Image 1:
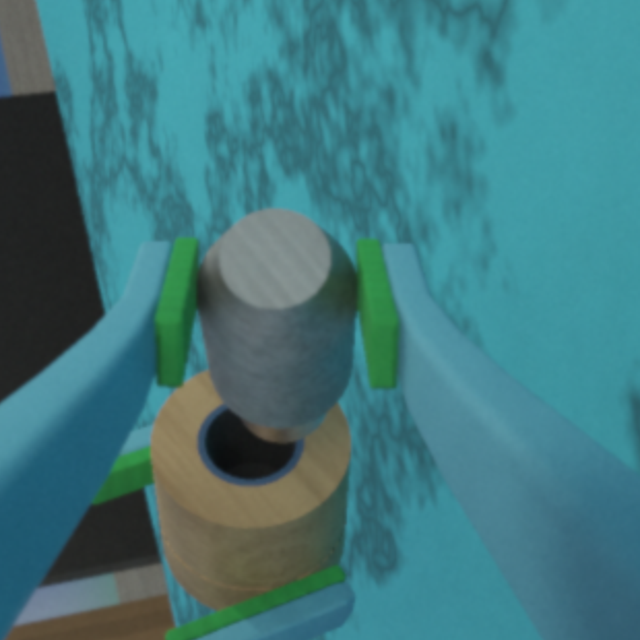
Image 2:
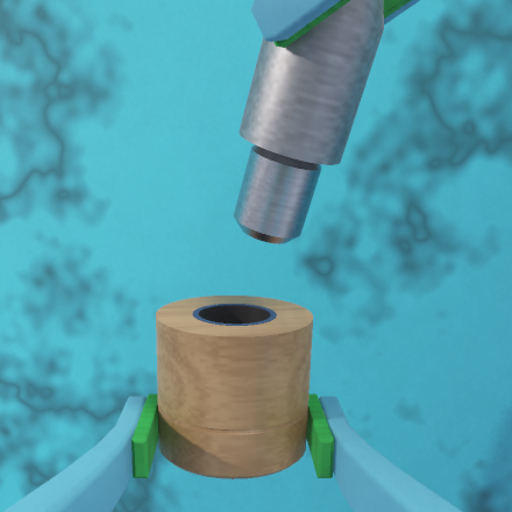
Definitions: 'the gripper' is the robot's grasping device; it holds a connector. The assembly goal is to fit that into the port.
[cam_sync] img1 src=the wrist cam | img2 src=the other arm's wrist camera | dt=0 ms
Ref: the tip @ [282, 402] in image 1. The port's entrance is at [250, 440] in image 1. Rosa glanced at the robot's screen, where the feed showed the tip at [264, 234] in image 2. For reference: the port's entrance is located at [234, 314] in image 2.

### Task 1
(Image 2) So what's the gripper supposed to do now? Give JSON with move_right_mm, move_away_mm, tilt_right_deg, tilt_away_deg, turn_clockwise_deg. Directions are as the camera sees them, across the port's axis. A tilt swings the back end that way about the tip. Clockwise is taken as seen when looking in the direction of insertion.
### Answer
{"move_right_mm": -4.5, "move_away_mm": -2.5, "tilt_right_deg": -14, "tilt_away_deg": 8, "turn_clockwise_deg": 0}
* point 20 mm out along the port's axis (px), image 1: [247, 343]
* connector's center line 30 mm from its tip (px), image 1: [277, 300]
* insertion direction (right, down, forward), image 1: [0.02, 0.64, 0.77]
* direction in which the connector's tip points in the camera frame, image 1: [0.04, 0.40, 0.92]
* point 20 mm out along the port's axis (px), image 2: [236, 187]
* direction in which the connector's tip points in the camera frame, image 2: [-0.26, 0.83, 0.50]
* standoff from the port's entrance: 1.26 cm
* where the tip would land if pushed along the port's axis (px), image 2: [262, 310]
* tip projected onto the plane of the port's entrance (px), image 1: [283, 460]
